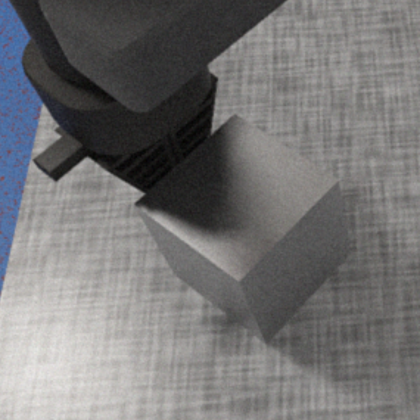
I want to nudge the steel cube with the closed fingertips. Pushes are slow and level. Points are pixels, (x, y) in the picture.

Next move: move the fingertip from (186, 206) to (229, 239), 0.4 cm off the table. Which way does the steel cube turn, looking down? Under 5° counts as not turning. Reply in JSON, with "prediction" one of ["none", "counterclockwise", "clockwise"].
{"prediction": "none"}
